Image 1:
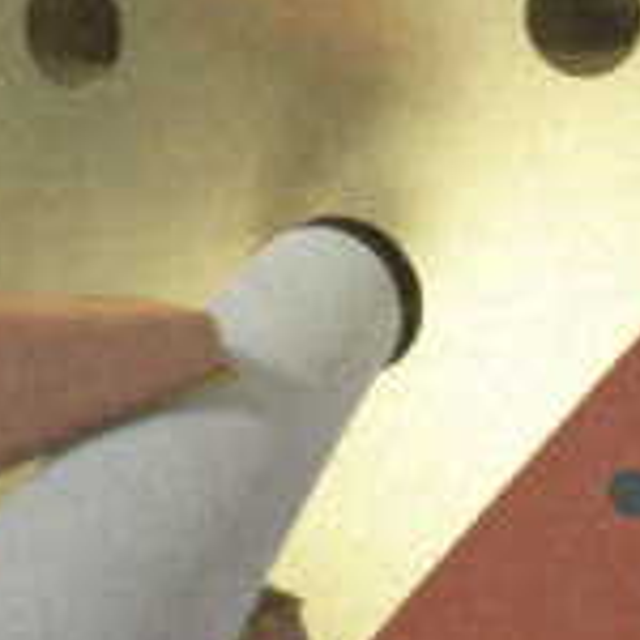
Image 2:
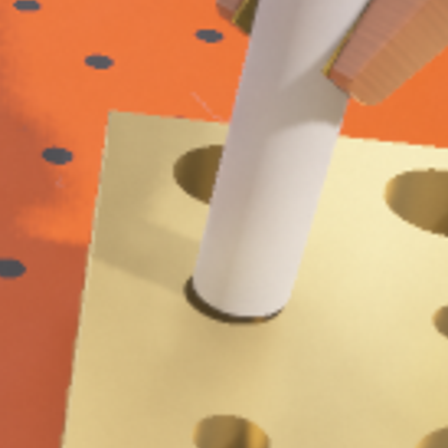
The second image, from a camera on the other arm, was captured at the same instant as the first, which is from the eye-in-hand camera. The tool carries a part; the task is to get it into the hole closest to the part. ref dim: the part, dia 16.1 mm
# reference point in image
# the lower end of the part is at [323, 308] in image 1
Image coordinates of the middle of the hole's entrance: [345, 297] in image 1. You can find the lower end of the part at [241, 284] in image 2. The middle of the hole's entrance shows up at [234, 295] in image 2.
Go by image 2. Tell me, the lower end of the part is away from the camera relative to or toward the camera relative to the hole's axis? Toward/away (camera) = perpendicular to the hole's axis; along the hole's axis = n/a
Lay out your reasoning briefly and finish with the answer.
Image 2: leading end at [241, 284], hole at [234, 295]
Image 1: leading end at [323, 308], hole at [345, 297]
Let g be the gap along the axis, d the offset away from image 2's camera, and s the offset to the right in image 2
s ≈ 0.8 mm
In image 2 it looks 1.9 mm out along the axis: 0.83 g + 0.55 d = 1.9
In image 1 it looks 2.2 mm out along the axis: 0.43 g + 0.89 d - 0.15 s = 2.2
Solving: g = 0.8 mm, d = 2.2 mm
Final answer: away

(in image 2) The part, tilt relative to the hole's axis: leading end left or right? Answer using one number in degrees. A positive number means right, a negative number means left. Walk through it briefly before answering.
Leading end at [241, 284]
30 mm back along its center line: [283, 129]
If it were straight, that would be at [279, 121]
The difference has a component of 5.6 px right
At about 6.72 px/mm, that's 5.6 / 6.72 = 0.8 mm
Its back end leans asin(0.8 / 30) = 2° that way, so its leading end points left
Final answer: -2

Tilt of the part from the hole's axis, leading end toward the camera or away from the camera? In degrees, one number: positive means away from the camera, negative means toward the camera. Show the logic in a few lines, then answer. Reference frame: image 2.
If it were straight, the part would be seen about 57° from end-on
It's seen about 52° from end-on
Its back end leans 57 - 52 = 5° toward the camera, so its leading end points away from the camera
Final answer: 5

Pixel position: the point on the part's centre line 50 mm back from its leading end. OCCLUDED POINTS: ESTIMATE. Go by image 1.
[163, 518]

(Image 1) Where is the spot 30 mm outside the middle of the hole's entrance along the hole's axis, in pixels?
[257, 426]

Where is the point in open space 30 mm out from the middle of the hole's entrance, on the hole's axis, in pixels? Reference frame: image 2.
[271, 131]

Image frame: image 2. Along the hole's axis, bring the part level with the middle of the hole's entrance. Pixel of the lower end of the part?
[240, 288]

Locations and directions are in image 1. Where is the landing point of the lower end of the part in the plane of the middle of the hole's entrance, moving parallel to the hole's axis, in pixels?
[325, 305]
